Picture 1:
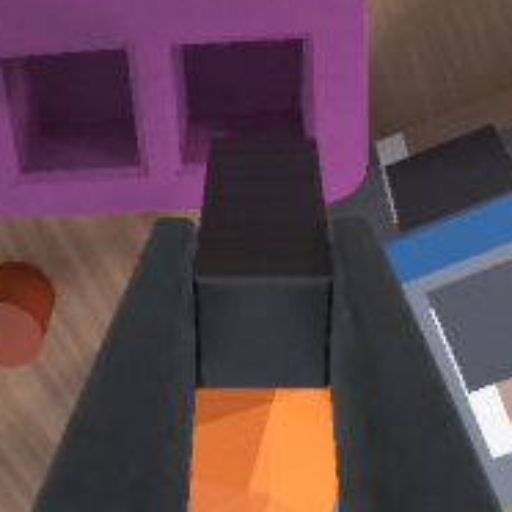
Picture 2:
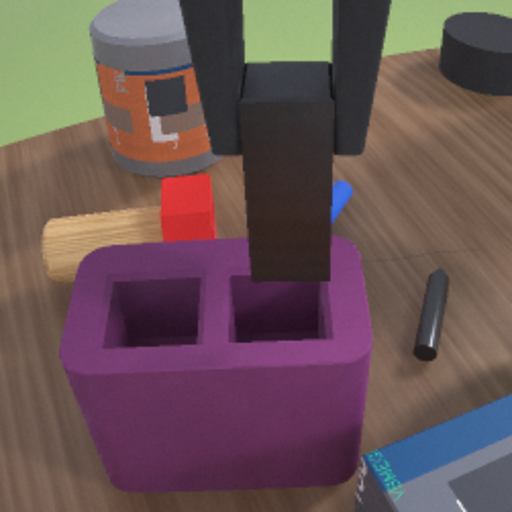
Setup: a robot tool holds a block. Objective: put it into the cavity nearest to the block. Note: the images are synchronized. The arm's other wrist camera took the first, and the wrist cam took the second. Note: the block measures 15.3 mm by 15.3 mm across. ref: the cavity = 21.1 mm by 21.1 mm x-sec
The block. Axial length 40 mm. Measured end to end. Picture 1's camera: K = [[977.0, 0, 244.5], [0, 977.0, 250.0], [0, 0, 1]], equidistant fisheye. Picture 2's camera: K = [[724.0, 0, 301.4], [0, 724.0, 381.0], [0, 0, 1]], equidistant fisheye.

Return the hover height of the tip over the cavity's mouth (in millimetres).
18 mm
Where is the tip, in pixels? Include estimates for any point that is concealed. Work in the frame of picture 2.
[291, 258]
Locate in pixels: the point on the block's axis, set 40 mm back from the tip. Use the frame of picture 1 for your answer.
[262, 337]
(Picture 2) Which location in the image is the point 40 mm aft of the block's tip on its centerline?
[287, 79]
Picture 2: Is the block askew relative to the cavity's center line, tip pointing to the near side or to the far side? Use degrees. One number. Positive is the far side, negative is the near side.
-2
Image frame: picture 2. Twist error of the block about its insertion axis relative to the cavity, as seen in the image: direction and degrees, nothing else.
clockwise 3°
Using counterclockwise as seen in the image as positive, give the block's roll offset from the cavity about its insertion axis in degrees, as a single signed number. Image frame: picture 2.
-3
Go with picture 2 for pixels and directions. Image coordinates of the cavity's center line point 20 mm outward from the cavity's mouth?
[273, 233]
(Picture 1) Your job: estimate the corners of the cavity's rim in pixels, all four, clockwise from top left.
[168, 48], [303, 41], [307, 162], [180, 168]
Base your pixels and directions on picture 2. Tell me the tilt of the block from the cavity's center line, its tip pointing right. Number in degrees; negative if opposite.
0
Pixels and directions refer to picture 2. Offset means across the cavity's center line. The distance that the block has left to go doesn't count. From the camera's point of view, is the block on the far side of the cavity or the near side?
The near side
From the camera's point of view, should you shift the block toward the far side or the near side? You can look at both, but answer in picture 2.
The far side
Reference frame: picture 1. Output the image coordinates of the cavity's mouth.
[239, 106]
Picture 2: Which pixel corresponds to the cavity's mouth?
[275, 301]
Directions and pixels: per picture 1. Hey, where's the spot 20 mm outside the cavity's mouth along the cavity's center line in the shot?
[237, 160]
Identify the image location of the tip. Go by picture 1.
[263, 184]
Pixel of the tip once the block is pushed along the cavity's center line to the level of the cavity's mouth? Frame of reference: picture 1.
[262, 135]
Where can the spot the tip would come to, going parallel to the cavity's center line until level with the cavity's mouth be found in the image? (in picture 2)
[291, 317]
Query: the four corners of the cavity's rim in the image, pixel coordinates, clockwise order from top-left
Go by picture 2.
[229, 271], [319, 267], [326, 334], [228, 338]
